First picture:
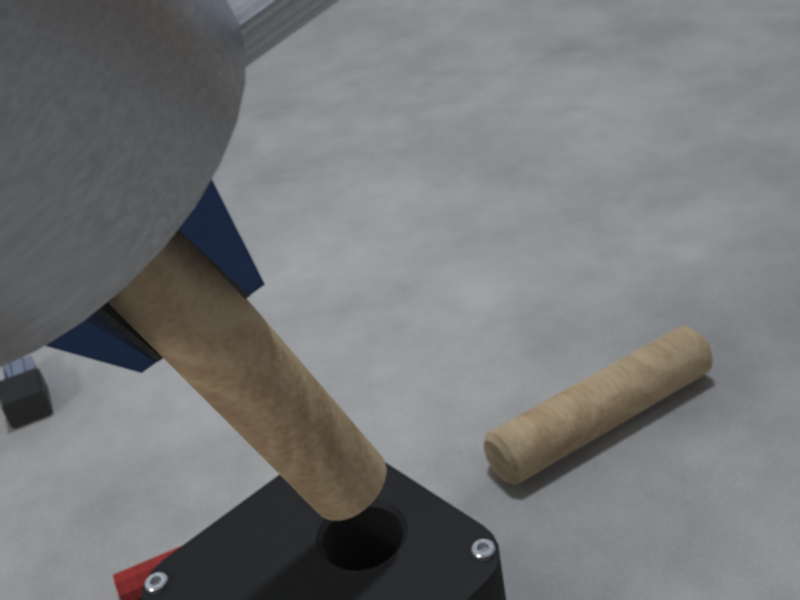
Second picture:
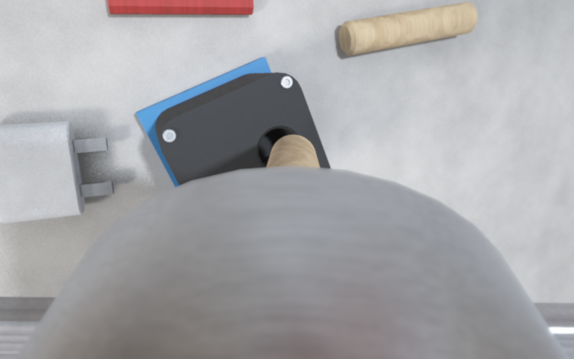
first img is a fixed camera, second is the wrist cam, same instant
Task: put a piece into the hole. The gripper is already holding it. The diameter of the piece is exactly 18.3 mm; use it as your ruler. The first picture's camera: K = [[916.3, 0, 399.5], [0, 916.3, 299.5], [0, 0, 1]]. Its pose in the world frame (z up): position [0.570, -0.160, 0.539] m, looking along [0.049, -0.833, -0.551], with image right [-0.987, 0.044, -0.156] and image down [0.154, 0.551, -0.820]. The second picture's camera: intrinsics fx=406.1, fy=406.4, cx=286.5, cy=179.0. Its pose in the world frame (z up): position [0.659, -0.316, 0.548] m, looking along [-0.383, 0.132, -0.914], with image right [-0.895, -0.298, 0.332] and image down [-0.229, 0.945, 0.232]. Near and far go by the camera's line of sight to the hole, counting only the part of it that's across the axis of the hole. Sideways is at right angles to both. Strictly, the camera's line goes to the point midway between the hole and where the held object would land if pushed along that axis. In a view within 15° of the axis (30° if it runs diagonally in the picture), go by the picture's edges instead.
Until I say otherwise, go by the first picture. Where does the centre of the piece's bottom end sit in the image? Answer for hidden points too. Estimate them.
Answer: [353, 488]

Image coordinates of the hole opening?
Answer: [361, 533]

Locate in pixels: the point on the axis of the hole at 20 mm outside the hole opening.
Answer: [344, 470]

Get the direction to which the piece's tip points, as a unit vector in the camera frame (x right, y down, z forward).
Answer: [0.47, 0.66, 0.59]

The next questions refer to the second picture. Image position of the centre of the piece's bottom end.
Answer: [293, 156]

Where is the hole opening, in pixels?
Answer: [279, 150]

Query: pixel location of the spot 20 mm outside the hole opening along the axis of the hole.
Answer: [296, 158]

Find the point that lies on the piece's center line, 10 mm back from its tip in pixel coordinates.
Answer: [293, 161]

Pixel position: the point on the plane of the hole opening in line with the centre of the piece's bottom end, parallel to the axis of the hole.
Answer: [281, 150]

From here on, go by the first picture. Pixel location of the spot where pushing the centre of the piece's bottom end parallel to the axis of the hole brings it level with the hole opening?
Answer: [365, 533]

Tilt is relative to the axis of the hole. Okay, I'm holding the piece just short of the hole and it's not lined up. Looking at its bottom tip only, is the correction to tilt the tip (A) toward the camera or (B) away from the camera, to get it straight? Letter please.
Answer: A

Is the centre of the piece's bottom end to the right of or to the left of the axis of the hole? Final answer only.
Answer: right

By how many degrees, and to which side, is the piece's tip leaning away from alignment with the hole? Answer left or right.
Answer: 20 degrees, right
